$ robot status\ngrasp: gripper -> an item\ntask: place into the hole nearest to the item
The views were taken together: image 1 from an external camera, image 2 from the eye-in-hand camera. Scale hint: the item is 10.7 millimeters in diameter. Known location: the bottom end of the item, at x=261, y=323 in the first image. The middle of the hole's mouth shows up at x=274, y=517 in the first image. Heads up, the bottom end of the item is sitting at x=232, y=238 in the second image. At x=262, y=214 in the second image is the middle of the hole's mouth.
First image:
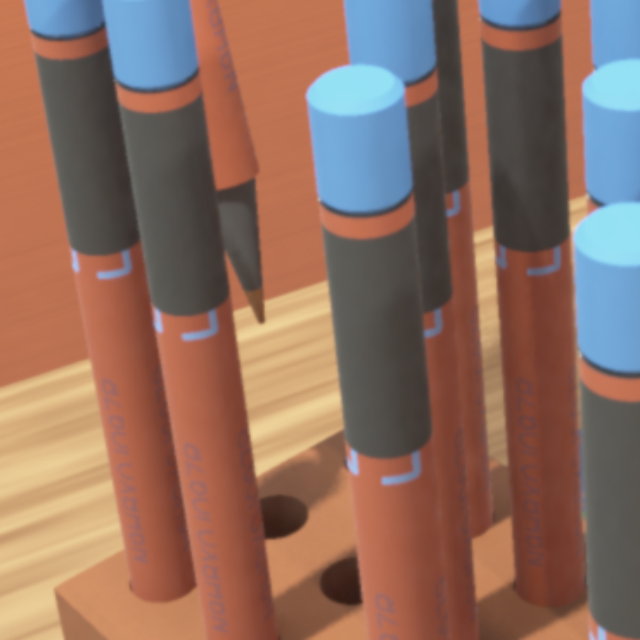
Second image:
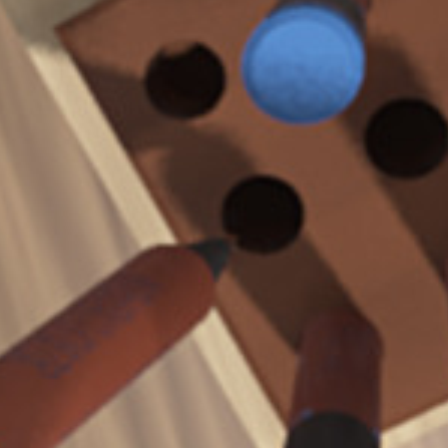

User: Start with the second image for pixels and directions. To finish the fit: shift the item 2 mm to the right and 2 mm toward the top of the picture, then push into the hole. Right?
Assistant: No. That move goes the wrong way. Tilt the item's rear end 13.4° to the right and 6.2° toward the top of the picture, pivoting on its leading end. Shift the item 2 mm to the right and 2 mm toward the bottom of the picture. Then push it straight in.
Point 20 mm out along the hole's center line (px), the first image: x=261, y=417
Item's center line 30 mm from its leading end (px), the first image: x=215, y=140
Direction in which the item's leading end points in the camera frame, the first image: [0.21, 0.93, 0.29]
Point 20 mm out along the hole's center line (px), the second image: x=255, y=236
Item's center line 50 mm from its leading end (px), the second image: x=90, y=350
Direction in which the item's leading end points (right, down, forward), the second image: [0.52, -0.25, 0.82]
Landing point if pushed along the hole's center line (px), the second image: x=248, y=199
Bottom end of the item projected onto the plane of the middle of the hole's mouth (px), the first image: x=286, y=507
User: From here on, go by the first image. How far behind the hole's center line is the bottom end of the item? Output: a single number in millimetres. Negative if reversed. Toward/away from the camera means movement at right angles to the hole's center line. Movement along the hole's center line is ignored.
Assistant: +2
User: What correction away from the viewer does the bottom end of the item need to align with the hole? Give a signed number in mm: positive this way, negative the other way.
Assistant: -2
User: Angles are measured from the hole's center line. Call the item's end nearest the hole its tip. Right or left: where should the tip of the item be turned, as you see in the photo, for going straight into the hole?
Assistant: left
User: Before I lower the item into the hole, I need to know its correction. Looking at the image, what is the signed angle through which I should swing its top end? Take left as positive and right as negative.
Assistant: -6.2°
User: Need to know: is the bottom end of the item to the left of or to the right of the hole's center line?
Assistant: Right
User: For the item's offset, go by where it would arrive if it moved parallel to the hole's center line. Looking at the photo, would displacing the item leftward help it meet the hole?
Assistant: Yes
